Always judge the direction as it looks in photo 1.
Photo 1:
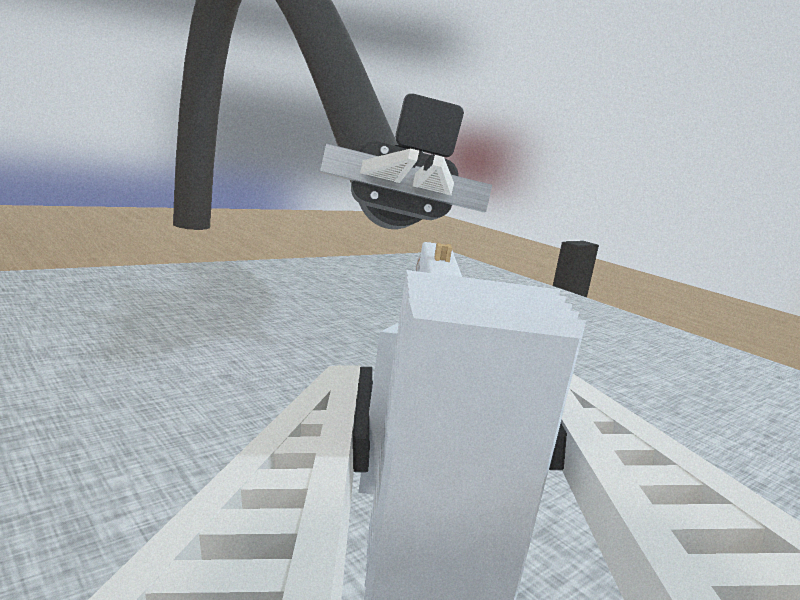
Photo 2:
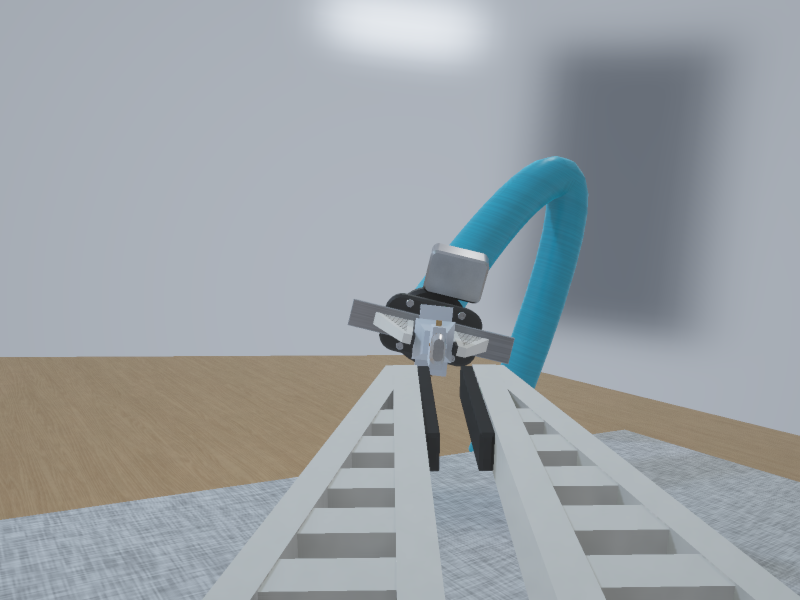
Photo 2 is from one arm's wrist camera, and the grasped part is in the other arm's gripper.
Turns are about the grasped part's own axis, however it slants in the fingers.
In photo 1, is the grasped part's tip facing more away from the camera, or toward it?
Away
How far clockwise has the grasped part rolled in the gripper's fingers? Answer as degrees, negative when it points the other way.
8
